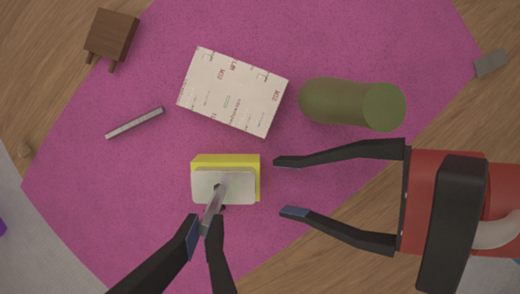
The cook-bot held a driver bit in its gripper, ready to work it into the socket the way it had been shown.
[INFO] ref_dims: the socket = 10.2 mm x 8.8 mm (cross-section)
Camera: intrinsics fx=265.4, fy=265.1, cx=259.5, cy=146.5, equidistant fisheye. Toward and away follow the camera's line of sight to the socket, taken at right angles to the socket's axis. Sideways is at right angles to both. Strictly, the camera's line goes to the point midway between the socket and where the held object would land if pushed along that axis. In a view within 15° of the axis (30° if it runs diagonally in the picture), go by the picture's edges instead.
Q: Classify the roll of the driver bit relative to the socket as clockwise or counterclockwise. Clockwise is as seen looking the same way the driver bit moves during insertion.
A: counterclockwise
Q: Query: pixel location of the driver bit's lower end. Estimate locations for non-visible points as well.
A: (221, 189)
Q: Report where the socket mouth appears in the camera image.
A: (218, 188)
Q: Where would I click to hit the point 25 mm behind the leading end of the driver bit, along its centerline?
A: (216, 199)
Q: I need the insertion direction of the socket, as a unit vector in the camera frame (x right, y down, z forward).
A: [0.00, -0.20, 0.98]
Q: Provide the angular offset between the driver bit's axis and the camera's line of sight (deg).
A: 20.4
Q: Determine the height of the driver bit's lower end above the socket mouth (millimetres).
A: 0
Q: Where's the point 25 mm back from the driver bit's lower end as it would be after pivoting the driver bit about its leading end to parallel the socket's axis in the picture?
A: (216, 200)
